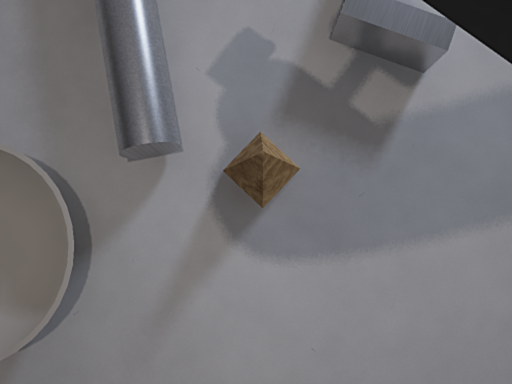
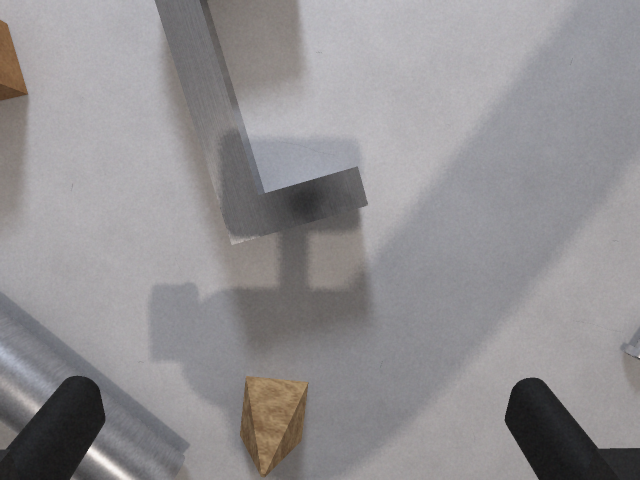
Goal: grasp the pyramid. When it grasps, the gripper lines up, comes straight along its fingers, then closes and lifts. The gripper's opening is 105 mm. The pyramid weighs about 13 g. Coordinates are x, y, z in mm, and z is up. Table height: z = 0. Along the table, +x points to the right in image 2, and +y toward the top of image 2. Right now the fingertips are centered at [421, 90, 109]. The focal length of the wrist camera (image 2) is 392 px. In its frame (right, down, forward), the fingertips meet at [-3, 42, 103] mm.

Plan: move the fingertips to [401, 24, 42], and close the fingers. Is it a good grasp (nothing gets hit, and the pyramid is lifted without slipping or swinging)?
Yes.
